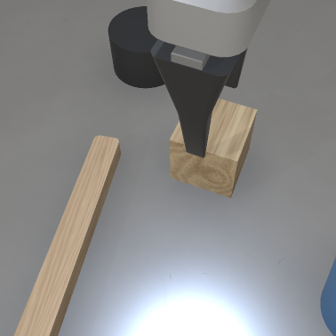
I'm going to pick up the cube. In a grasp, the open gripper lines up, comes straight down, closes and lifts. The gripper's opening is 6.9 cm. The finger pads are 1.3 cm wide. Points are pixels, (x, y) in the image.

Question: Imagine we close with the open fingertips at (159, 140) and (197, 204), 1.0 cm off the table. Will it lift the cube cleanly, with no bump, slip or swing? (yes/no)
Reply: no
